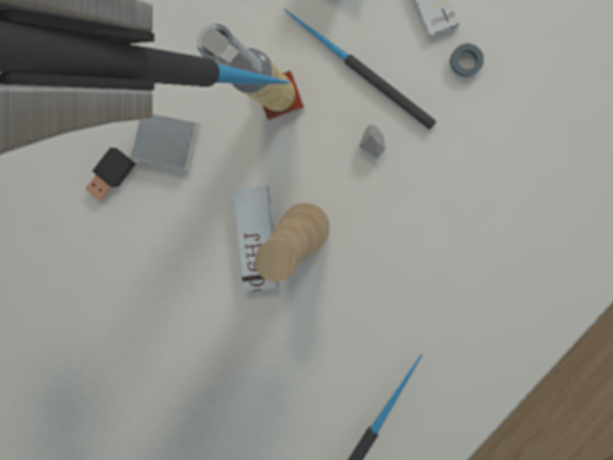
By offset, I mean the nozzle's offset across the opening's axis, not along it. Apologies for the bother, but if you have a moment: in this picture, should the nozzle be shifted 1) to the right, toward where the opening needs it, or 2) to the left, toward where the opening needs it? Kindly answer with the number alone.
2
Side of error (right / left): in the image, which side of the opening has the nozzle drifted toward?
Right
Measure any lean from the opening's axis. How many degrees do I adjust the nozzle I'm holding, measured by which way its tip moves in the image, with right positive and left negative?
-14°
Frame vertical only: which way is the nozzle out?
Toward the bottom
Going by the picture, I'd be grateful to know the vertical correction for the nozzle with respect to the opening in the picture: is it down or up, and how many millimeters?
Up, 15 mm
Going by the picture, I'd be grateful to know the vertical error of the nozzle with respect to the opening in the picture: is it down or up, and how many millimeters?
Down, 15 mm
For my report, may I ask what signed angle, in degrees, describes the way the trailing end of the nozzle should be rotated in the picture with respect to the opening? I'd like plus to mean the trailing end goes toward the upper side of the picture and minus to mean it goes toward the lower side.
+6°
